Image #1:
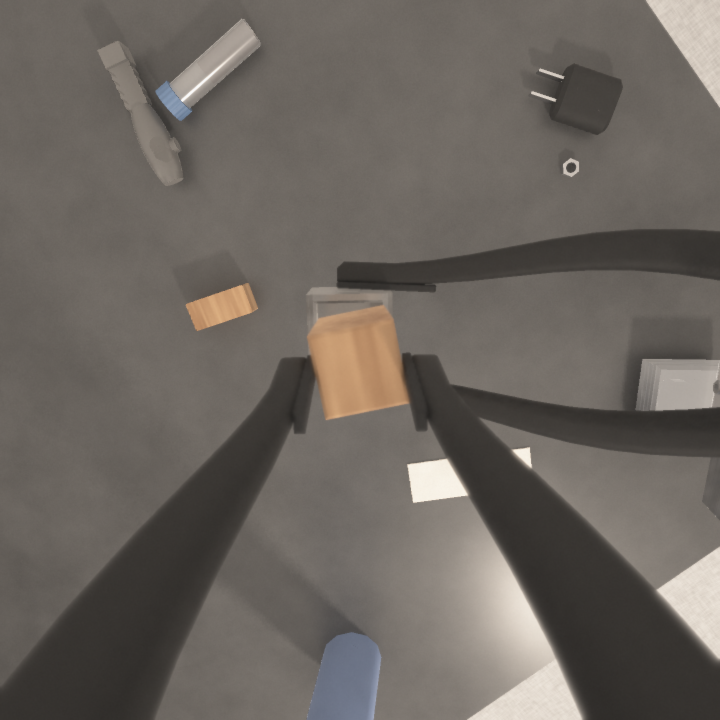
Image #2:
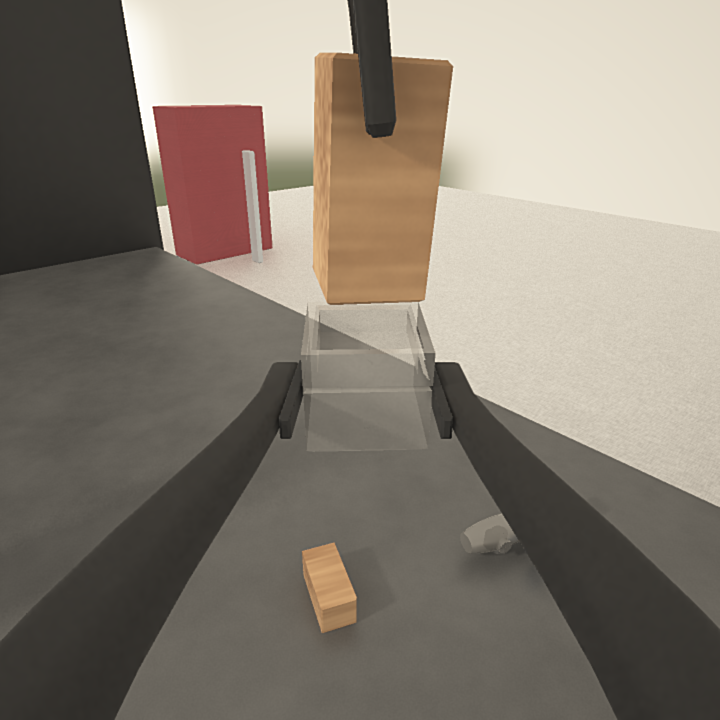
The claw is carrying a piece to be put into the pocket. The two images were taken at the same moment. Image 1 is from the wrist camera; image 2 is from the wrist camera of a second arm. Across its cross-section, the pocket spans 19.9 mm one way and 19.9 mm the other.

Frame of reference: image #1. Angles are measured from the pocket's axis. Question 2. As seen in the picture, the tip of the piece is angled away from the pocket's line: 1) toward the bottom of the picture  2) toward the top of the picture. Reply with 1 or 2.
1

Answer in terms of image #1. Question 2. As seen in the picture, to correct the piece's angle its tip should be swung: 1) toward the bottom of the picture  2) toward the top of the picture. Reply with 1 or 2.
2

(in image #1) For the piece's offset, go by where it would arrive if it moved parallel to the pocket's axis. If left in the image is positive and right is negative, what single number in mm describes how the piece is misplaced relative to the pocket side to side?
-2.2 mm

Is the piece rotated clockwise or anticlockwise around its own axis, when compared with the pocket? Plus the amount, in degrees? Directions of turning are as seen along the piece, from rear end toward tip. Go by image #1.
10 degrees anticlockwise

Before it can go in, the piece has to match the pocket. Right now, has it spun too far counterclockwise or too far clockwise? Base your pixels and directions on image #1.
counterclockwise

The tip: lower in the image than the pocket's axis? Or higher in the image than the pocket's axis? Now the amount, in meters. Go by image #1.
0.0001 m lower

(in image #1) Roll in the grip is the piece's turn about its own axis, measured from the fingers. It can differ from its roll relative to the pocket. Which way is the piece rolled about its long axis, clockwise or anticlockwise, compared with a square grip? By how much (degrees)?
10 degrees anticlockwise
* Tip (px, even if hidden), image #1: x=357, y=343
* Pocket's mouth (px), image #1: x=350, y=336
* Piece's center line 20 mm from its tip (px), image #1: x=358, y=355
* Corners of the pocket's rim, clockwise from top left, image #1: x=315, y=304, x=383, y=302, x=383, y=368, x=318, y=369
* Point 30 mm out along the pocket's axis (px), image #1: x=348, y=359
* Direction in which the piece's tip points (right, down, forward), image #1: [-0.02, -0.19, 0.98]
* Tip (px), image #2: x=365, y=286
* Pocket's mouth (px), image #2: x=365, y=325
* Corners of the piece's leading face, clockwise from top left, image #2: x=316, y=272, x=395, y=270, x=419, y=301, x=330, y=305
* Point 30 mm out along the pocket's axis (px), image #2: x=366, y=175
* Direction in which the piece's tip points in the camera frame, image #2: [-0.06, 0.87, 0.49]
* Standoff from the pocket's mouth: 0.0094 m
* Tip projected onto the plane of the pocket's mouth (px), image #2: x=365, y=329
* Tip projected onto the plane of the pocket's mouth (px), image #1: x=357, y=337

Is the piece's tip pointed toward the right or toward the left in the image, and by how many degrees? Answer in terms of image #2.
Toward the left, 3°
